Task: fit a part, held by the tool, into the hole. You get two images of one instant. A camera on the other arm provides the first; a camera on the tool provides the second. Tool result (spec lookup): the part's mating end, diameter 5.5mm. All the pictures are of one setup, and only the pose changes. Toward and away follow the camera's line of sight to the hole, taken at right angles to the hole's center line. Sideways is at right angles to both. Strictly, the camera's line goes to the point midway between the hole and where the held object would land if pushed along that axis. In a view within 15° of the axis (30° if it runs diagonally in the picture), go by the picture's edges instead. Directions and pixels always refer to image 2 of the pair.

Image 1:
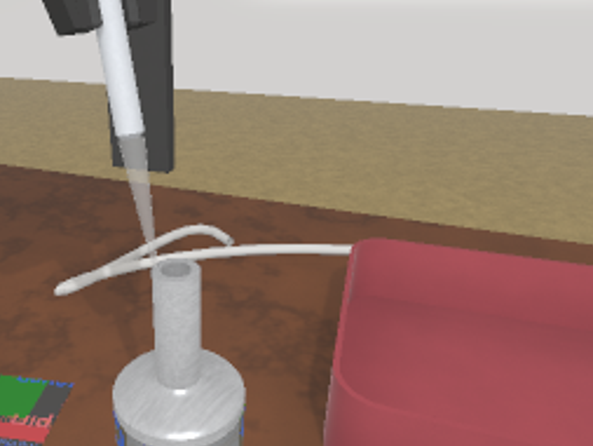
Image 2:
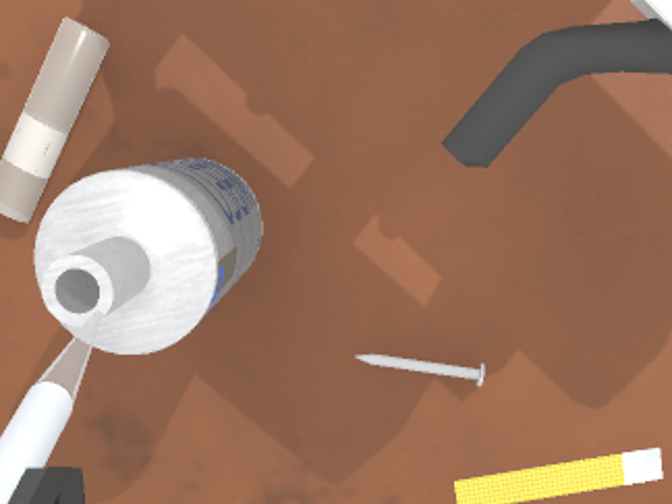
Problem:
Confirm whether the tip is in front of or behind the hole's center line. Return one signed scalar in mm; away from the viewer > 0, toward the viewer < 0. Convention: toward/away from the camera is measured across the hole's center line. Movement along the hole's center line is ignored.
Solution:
-1.1
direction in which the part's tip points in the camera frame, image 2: [0.02, -0.53, 0.85]

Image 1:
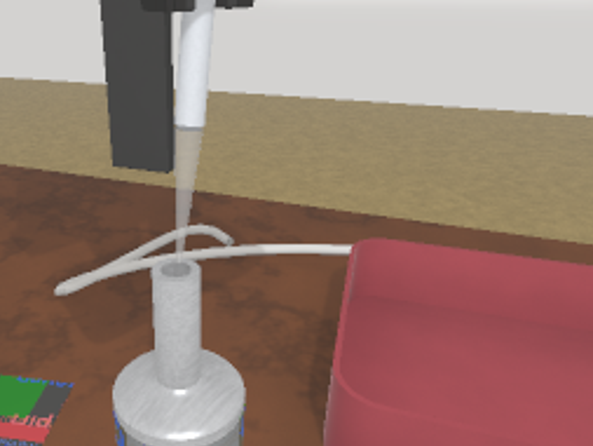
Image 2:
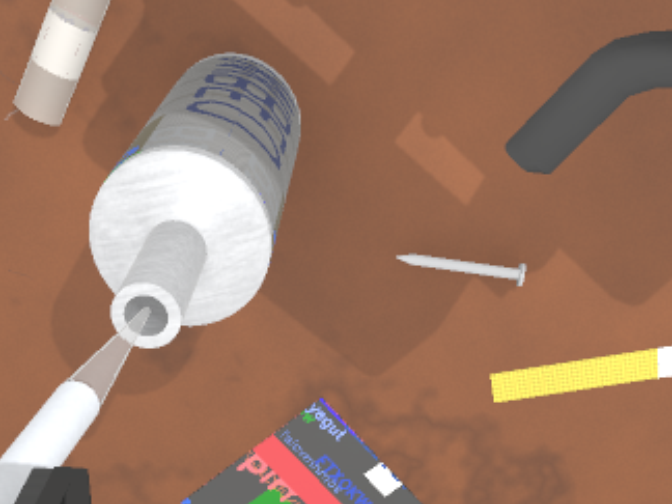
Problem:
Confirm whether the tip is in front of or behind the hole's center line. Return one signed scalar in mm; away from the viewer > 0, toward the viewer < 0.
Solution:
-2.4
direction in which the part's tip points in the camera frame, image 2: [0.14, -0.53, 0.83]

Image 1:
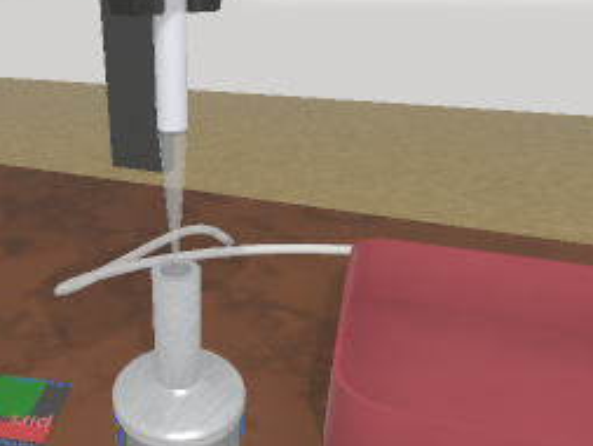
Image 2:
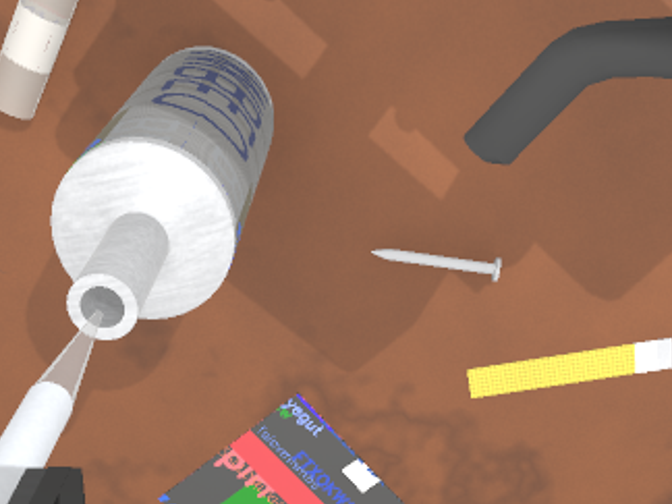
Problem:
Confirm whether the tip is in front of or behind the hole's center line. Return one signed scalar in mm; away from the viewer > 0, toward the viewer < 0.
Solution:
0.0
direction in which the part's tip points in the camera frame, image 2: [0.02, -0.53, 0.85]

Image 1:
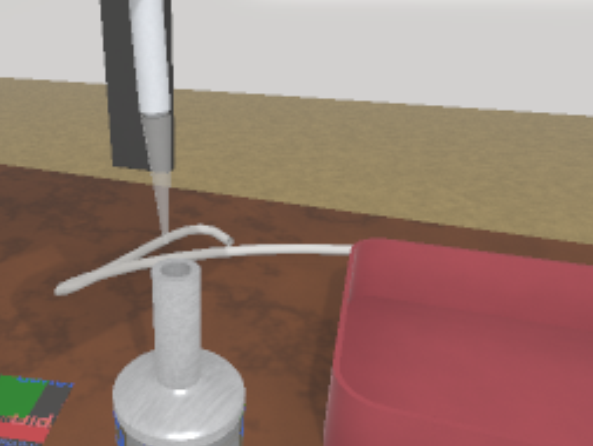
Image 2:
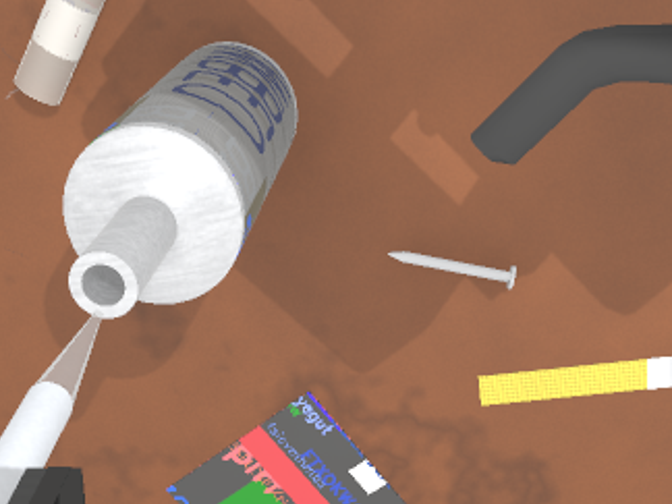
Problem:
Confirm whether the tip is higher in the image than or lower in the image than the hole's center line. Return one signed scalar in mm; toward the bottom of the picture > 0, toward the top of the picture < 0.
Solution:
2.2
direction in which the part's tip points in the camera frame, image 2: [0.02, -0.53, 0.85]

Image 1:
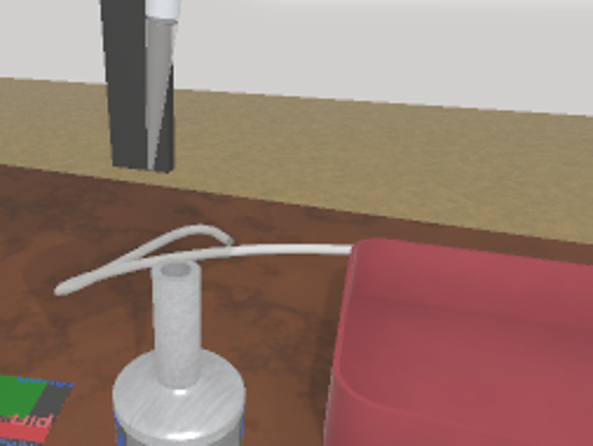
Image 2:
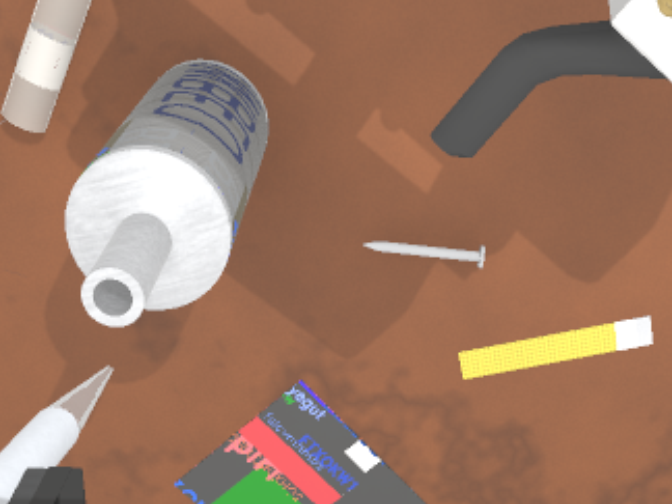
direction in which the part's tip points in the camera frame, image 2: [0.03, -0.37, 0.93]
